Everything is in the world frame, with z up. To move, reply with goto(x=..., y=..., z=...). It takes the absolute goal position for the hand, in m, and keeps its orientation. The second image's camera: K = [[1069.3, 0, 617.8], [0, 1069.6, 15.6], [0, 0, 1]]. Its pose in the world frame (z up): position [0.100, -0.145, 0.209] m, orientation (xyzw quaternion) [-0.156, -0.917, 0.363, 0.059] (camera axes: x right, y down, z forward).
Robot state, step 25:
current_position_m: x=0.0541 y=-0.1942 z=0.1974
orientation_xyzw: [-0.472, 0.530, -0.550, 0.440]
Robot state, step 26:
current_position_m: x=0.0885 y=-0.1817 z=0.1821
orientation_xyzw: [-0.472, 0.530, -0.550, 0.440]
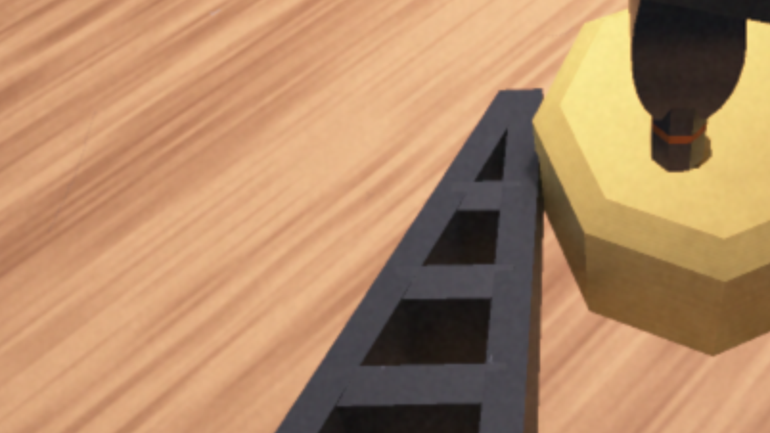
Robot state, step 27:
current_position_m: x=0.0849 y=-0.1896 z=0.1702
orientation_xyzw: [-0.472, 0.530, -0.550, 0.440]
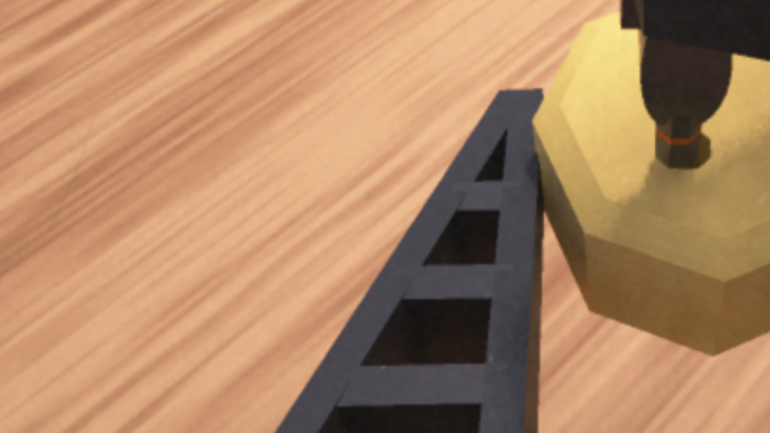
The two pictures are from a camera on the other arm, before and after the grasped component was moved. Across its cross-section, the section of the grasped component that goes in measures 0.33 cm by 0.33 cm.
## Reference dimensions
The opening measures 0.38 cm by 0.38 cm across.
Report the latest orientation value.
[-0.472, 0.530, -0.550, 0.440]
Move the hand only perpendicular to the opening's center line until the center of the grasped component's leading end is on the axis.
goto(x=0.0837, y=-0.1903, z=0.1703)
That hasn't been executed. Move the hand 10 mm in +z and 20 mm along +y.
goto(x=0.0849, y=-0.1696, z=0.1802)
